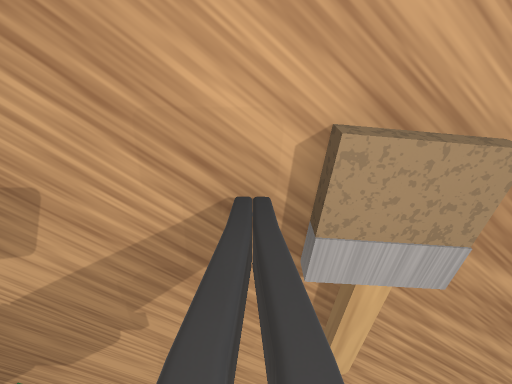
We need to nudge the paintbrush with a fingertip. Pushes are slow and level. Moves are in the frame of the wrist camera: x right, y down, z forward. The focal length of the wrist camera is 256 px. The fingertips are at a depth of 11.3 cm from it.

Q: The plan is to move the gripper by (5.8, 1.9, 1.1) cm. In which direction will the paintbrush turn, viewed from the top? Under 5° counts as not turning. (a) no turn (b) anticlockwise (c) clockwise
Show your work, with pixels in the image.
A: The push goes from (252, 218) to (373, 254).
In the image, it goes mostly right.
The center of mass is at (377, 257).
The push's line passes through the center of mass.
Pushing right, through the center of mass, slides it with almost no turn.
Answer: a
